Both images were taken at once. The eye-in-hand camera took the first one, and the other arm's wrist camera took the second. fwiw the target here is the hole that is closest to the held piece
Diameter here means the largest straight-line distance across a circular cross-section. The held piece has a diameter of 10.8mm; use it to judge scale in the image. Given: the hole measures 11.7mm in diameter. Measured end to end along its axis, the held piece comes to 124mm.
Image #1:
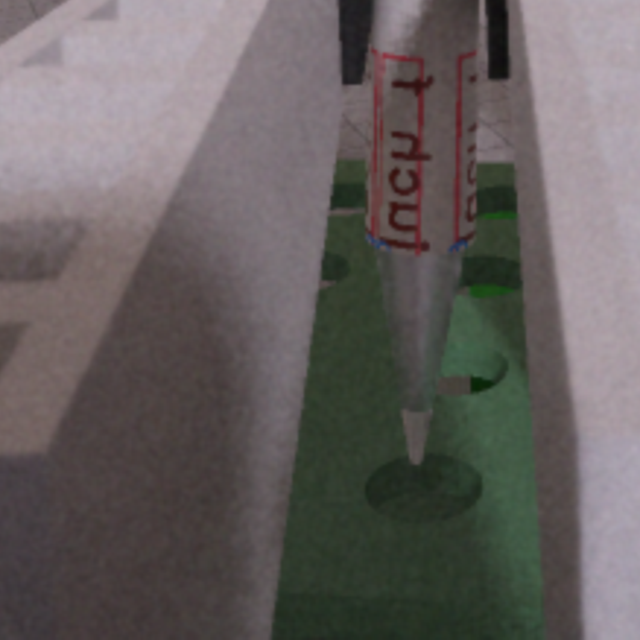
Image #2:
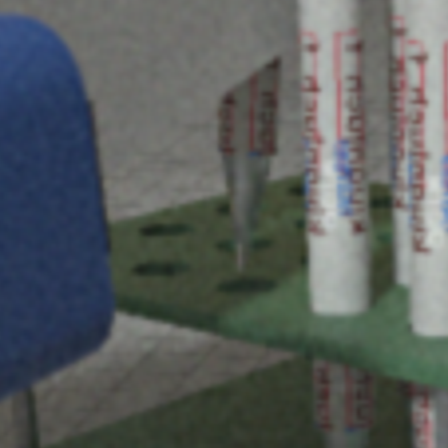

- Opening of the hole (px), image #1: [424, 487]
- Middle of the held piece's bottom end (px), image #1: [415, 461]
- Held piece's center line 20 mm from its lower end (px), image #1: [420, 251]
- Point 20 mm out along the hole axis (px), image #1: [416, 284]
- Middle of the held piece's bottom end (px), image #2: [242, 271]
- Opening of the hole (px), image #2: [248, 286]
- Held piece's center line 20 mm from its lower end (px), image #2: [247, 160]
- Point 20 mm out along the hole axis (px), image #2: [242, 177]
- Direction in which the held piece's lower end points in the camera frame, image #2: [-0.07, 0.94, 0.34]
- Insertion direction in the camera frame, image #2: [0.03, 0.92, 0.38]
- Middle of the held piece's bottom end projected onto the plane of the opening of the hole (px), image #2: [243, 286]
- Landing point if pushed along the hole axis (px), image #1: [416, 490]
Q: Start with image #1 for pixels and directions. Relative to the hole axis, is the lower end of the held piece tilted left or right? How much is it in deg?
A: 3° left
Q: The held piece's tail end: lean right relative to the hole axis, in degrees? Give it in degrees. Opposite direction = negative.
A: 3
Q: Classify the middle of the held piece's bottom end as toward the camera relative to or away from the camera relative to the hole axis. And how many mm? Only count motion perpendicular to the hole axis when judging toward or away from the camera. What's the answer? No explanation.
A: 0.4 mm toward
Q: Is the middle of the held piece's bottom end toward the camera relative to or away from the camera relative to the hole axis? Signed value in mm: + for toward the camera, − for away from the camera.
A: 0.4
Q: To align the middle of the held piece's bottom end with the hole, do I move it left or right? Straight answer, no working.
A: Right
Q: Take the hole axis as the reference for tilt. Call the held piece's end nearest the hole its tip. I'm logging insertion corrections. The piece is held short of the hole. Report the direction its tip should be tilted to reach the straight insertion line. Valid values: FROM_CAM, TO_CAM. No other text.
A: FROM_CAM
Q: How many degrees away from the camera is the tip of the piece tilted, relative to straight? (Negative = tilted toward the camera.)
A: -5°
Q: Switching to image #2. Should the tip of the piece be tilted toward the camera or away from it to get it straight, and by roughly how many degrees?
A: Away from the camera, 2°
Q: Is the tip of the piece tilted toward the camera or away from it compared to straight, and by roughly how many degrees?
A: Toward the camera, 2°
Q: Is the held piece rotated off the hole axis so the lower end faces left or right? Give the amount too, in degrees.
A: 5° left
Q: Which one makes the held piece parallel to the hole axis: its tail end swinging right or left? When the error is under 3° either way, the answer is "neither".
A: Left
